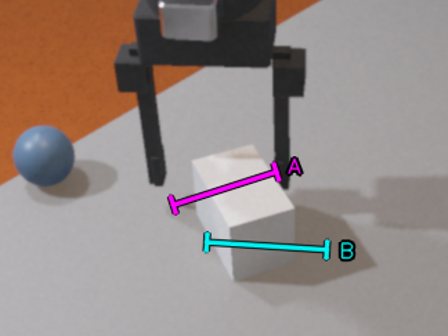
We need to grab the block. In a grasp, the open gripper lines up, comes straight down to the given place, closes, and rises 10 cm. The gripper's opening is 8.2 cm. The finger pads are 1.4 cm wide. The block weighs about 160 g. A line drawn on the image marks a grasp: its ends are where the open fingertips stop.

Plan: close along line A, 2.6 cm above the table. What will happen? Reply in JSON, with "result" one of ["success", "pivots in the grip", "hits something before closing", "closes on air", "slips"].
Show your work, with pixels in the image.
Open fingertips: (173, 204) and (276, 171)
Way in: clear.
The fingers overlap it by 2.5 cm from their tips.
Width at the pads: 4.6 cm
Once gripped, the pads press on it head-on.
Weight: about 160 g
Center of mass: (242, 211), 2.9 cm horizontally from the middle of where it's gripped
The pads can hold that.
Answer: {"result": "success"}
